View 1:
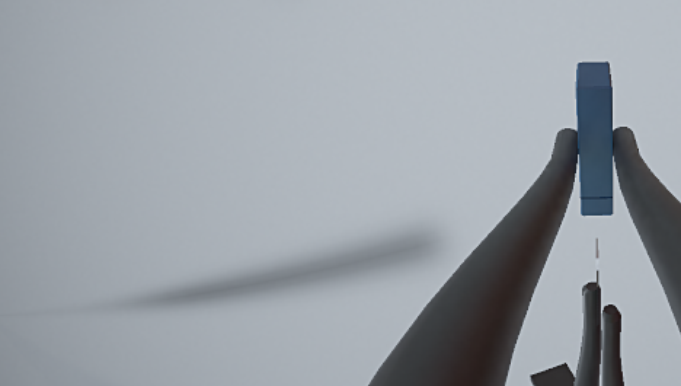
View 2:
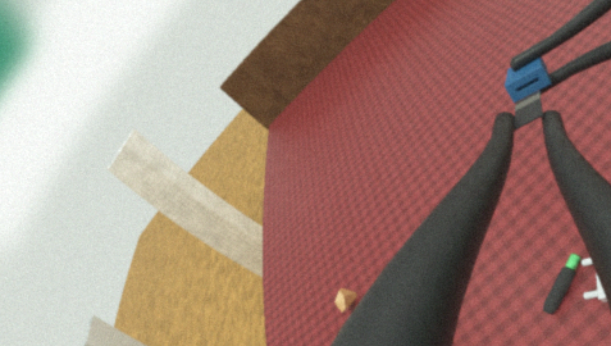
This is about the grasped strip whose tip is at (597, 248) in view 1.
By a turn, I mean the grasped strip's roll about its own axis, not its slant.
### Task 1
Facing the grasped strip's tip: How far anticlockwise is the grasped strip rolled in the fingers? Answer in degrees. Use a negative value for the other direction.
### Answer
-27
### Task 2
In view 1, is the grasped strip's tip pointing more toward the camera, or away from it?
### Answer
Toward
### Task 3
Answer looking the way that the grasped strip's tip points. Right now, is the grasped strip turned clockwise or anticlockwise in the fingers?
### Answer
Anticlockwise
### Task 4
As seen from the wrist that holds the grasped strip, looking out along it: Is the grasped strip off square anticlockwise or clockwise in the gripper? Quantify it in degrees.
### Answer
27° anticlockwise
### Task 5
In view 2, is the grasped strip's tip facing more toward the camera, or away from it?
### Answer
Away
